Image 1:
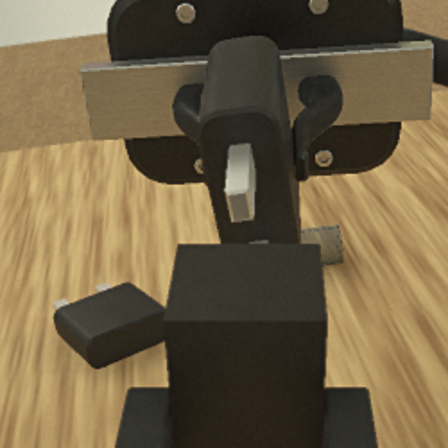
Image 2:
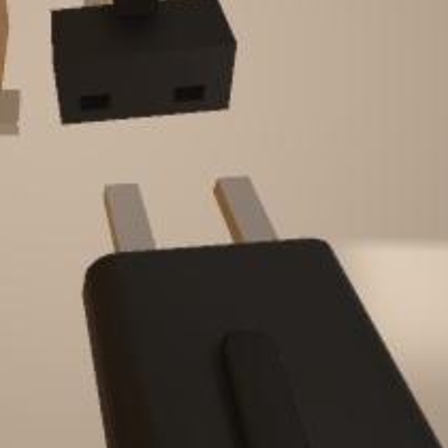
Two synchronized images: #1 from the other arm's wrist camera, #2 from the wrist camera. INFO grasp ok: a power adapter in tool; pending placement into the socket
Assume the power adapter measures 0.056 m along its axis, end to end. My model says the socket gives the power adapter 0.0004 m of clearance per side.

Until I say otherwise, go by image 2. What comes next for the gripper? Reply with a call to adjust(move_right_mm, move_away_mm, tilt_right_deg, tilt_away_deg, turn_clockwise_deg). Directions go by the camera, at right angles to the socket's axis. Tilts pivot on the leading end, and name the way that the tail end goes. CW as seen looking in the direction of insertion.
adjust(-3.0, 2.6, -5, 0, -9)

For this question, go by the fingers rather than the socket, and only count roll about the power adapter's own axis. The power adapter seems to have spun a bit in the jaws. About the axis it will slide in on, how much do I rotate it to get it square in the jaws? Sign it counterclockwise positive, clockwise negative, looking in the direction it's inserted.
5°
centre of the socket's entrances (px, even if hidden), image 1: (227, 361)
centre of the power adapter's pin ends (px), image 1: (250, 258)
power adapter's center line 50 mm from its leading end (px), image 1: (255, 134)
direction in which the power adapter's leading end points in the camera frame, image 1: [-0.01, 0.61, -0.79]
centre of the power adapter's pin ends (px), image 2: (175, 185)
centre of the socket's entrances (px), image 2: (141, 98)
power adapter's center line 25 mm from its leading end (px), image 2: (218, 308)
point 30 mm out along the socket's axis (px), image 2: (163, 204)
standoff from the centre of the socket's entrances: 28 mm
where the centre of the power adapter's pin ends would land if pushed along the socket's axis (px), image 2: (152, 87)
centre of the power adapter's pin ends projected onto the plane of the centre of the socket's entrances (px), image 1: (246, 347)

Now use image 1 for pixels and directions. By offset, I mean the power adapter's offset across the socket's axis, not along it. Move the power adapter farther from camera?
Yes
